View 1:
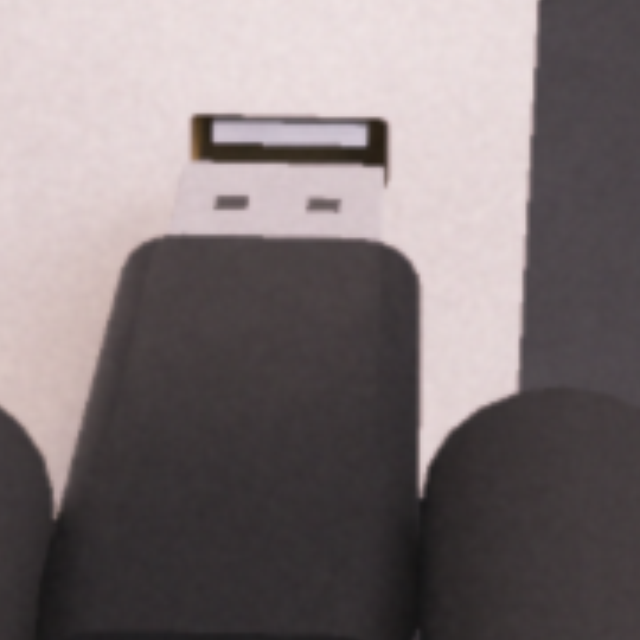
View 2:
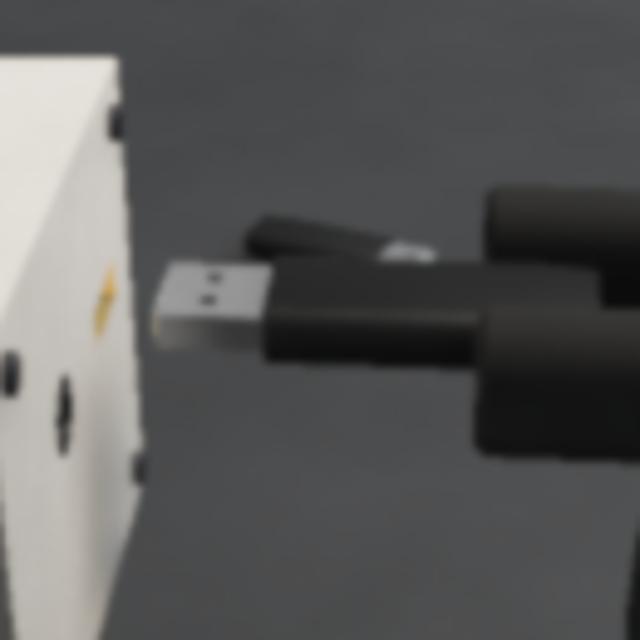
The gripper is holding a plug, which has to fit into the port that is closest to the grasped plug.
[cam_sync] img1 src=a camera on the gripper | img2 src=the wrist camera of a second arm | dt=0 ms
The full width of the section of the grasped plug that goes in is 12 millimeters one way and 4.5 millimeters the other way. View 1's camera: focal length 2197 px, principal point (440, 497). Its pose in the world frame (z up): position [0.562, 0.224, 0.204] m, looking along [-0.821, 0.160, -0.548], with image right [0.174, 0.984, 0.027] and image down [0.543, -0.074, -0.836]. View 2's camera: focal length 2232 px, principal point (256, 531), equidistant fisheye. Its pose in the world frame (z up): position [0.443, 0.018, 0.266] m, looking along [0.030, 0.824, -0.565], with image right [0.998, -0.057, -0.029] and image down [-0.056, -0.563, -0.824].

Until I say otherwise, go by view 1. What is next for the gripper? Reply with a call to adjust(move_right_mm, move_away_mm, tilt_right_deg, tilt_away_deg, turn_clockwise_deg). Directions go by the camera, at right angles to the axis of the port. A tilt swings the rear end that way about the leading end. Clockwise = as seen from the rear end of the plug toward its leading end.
adjust(0.0, 0.0, 0, 0, 0)
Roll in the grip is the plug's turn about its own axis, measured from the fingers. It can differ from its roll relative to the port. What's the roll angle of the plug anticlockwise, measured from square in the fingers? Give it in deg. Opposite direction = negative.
0
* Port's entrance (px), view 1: (289, 152)
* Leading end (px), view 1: (283, 196)
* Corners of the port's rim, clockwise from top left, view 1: (189, 113), (389, 118), (388, 190), (191, 185)
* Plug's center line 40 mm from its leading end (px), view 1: (232, 582)
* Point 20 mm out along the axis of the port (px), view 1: (269, 303)
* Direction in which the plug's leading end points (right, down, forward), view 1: [0.00, -0.55, 0.84]
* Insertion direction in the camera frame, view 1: [0.00, -0.55, 0.84]
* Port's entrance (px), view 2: (104, 303)
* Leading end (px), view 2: (161, 305)
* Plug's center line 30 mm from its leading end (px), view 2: (431, 314)
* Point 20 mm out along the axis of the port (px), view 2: (282, 309)
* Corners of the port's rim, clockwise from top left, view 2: (112, 258), (115, 296), (96, 350), (93, 311)
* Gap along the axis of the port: 6.5 mm
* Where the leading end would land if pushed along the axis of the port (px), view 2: (104, 303)
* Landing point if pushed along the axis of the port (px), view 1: (289, 152)
